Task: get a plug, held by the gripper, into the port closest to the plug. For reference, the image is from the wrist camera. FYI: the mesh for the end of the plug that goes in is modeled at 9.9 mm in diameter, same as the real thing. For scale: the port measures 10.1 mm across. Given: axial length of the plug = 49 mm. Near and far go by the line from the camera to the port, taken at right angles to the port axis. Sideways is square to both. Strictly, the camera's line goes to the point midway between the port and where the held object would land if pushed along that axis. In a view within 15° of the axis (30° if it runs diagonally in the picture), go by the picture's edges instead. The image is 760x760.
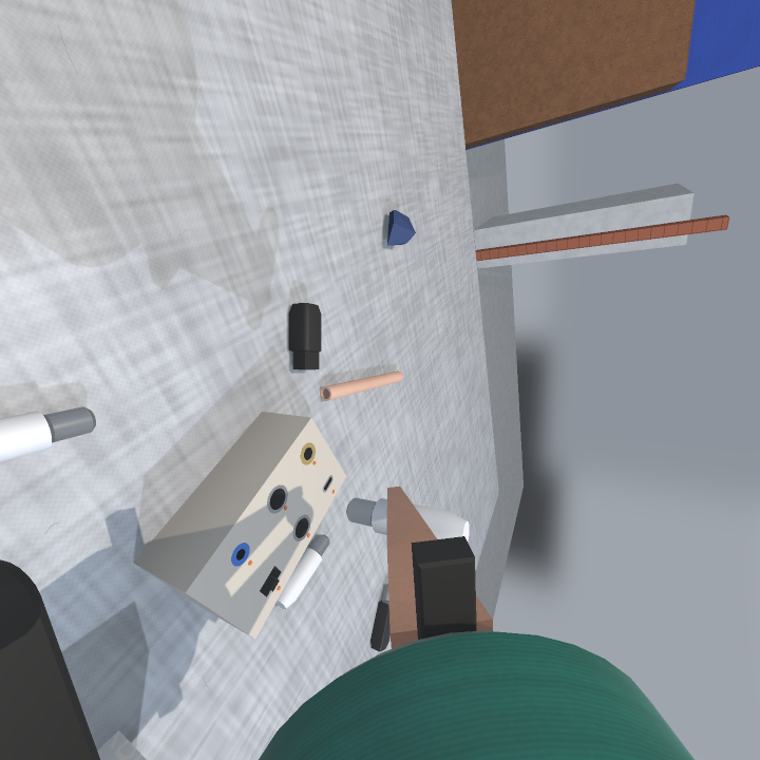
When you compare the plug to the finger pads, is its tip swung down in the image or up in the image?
Down

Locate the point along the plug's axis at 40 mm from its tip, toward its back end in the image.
(441, 528)

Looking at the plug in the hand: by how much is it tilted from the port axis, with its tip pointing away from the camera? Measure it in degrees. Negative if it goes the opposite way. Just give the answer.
0

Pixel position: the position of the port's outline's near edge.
(270, 497)

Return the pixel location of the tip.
(350, 509)

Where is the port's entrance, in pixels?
(277, 499)

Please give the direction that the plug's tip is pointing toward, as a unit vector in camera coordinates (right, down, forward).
[-0.87, -0.01, 0.49]

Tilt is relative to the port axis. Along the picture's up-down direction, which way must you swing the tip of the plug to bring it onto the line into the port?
Upward

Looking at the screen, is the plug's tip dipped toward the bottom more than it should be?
Yes

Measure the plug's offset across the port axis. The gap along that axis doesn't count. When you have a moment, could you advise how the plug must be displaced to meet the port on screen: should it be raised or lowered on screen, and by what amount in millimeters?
Lowered, 4.2 mm

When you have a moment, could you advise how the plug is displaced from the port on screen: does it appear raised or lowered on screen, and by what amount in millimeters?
Raised, 4.2 mm

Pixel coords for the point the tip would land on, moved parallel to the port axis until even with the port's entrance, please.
(280, 490)

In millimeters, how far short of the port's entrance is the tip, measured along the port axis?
41.3 mm

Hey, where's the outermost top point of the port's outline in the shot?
(281, 488)

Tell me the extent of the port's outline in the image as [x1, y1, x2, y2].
[269, 488, 285, 509]
